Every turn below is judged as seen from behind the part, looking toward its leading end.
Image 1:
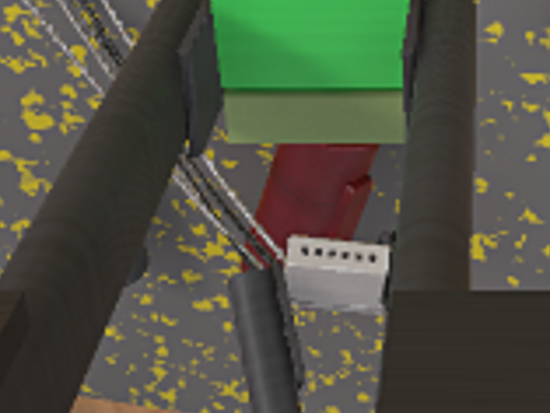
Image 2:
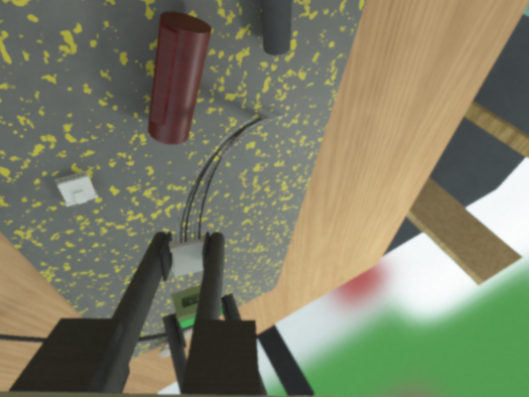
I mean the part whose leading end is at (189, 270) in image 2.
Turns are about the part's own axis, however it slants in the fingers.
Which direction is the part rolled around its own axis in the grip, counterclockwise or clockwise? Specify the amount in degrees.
21° counterclockwise
